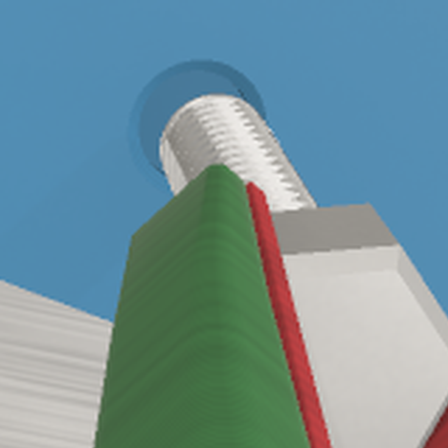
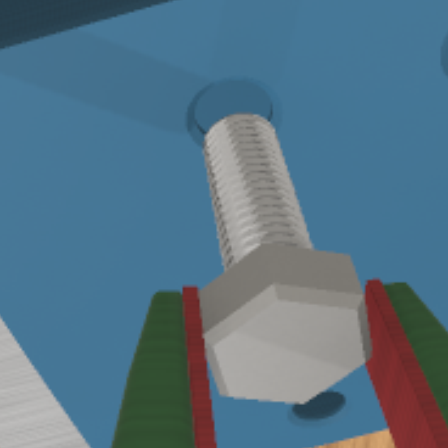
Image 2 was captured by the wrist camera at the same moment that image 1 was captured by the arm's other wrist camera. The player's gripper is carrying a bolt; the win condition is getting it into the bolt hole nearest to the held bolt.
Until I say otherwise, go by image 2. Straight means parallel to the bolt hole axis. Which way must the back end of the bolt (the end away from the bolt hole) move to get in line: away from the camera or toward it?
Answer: Away from the camera

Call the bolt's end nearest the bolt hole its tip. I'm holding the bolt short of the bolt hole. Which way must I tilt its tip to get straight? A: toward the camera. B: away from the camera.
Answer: A

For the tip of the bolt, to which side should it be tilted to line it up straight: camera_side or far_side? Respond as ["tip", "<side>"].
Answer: ["tip", "camera_side"]

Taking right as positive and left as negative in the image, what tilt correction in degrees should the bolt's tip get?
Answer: 2°

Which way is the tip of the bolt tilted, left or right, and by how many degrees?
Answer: Left, 2 degrees
